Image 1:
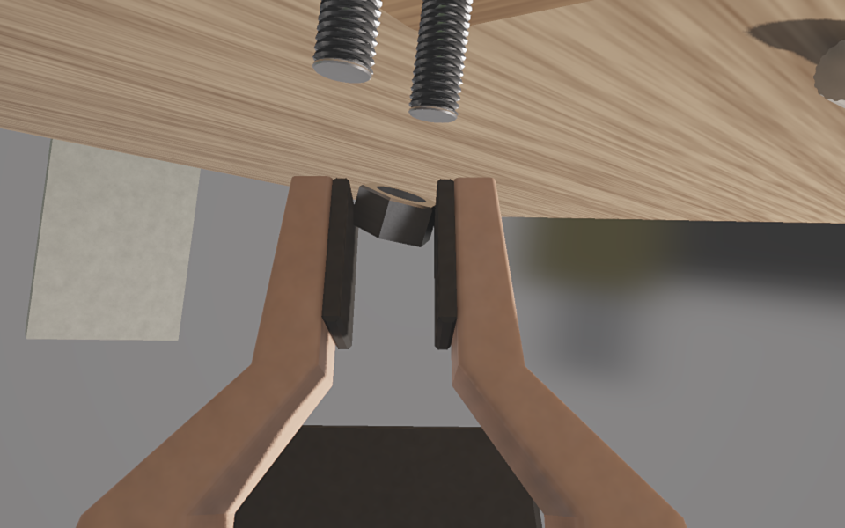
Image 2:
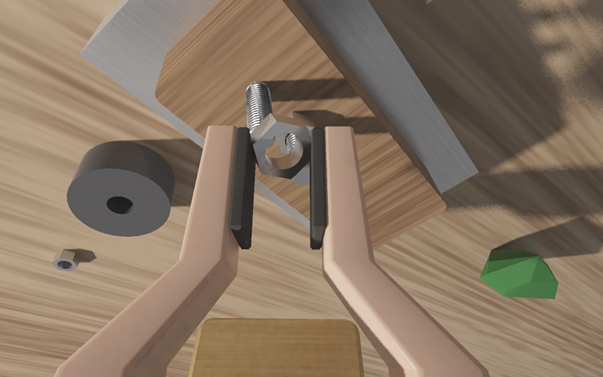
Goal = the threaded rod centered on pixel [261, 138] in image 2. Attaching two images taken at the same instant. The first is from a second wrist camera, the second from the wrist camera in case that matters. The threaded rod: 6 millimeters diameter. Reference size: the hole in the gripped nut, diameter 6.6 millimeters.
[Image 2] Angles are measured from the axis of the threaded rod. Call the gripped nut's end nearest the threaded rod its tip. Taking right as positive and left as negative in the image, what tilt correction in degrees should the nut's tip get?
10°
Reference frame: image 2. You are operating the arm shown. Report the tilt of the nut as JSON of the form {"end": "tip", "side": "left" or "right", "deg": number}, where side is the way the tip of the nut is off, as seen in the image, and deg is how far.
{"end": "tip", "side": "left", "deg": 10}
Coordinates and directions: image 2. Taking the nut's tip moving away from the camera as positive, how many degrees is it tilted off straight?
15°
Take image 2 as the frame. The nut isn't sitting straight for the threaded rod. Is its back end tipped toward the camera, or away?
Toward
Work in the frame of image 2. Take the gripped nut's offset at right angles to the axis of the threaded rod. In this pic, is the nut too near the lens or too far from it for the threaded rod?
Too near
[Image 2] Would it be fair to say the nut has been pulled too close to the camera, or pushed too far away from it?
pulled
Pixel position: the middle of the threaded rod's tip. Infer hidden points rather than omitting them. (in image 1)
(432, 116)
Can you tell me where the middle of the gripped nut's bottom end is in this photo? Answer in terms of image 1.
(401, 194)
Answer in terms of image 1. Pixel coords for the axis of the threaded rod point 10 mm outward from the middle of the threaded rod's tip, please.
(421, 200)
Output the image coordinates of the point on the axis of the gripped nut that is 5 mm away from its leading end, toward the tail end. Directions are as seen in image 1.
(390, 230)
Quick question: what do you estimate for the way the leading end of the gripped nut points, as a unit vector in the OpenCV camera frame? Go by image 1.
[0.29, -0.92, -0.25]
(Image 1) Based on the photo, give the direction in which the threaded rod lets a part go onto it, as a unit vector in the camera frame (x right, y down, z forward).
[0.13, -0.99, 0.01]
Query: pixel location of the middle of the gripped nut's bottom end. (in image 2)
(277, 141)
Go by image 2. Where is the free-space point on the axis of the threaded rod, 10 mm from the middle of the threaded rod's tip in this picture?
(264, 170)
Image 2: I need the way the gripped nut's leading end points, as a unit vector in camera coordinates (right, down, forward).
[-0.28, -0.44, 0.86]
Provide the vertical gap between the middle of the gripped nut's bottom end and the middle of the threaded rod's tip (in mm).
8.8
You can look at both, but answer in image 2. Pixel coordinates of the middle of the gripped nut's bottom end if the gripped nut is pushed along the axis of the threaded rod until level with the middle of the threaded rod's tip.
(273, 114)
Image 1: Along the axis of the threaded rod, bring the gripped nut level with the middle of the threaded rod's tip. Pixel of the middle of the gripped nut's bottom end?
(410, 125)
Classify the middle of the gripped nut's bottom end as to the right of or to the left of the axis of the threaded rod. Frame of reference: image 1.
Left
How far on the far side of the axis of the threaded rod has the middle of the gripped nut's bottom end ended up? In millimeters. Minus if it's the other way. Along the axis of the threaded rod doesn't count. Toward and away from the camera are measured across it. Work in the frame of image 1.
5.7
